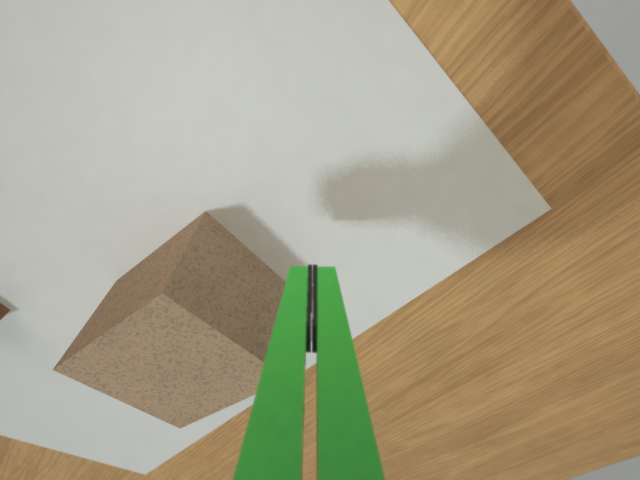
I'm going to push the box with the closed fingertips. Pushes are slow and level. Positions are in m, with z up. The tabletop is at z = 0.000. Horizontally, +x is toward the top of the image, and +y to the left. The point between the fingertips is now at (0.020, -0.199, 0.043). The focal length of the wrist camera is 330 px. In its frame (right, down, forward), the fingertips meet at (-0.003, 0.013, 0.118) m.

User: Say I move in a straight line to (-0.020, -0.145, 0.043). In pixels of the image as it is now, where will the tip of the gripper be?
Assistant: (188, 348)

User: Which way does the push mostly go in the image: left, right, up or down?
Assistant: left

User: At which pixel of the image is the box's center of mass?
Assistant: (192, 324)

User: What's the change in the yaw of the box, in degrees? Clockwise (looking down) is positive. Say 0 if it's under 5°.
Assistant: 0
